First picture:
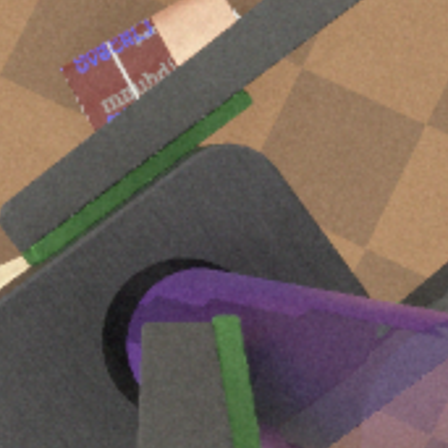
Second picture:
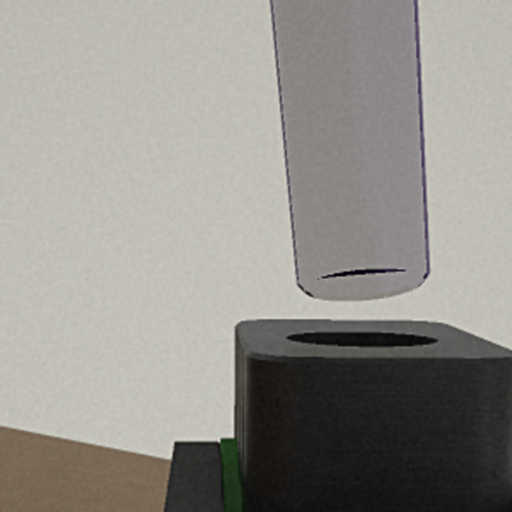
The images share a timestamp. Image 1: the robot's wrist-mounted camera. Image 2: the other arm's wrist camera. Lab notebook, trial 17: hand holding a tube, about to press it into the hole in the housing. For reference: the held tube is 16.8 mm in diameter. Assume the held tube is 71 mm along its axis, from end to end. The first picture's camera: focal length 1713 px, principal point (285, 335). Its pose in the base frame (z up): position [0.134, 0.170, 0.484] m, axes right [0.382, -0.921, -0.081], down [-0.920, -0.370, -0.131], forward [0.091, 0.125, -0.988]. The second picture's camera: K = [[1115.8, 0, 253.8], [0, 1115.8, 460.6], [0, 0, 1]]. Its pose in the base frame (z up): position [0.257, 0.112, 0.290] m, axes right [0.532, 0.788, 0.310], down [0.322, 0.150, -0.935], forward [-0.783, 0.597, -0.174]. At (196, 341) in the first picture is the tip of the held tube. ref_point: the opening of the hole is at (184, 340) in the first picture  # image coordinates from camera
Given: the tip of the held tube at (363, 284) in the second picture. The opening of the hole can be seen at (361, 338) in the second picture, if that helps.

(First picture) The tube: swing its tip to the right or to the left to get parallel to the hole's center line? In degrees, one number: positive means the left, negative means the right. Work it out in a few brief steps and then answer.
Tip at (196, 341)
50 mm back along its center line: (361, 395)
If it were straight, that would be at (230, 405)
The difference has a component of 133.0 px to the right
At about 11.52 px/mm, that's 133.0 / 11.52 = 11.5 mm
Its back end leans asin(11.5 / 50) = 13° that way, so its tip points to the left
Answer: -13
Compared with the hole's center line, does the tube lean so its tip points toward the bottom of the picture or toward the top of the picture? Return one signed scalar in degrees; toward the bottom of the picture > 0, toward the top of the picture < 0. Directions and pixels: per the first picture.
1
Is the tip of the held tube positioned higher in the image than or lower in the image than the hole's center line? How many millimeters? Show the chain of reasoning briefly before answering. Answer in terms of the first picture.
Tip at (196, 341), hole at (184, 340)
Gap along the axis ≈ 7.0 mm
Pushed straight in, it lands at (193, 335)
Its miss has a component of 4.8 px toward the top of the picture
Scale that way ≈ 8.4 px/mm
Offset = 4.8 / 8.4 = 0.6 mm
Answer: higher, 0.6 mm
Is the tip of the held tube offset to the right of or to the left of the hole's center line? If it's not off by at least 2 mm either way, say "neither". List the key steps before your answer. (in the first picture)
Tip at (196, 341), hole at (184, 340)
Gap along the axis ≈ 7.0 mm
Pushed straight in, it lands at (193, 335)
Its miss has a component of 8.9 px to the right
Scale that way ≈ 8.45 px/mm
Offset = 8.9 / 8.45 = 1.1 mm
Answer: neither
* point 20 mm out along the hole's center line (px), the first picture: (193, 360)
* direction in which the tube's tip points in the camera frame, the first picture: [-0.34, -0.09, 0.94]
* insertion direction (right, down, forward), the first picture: [-0.11, -0.11, 0.99]
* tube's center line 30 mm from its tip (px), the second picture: (345, 31)
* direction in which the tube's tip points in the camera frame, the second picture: [0.11, 0.91, 0.40]
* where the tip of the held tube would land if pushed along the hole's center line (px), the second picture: (361, 339)
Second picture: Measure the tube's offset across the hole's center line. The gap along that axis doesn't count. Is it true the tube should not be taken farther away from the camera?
No
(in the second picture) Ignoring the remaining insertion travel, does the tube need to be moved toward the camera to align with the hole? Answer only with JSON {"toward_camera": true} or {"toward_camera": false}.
{"toward_camera": false}
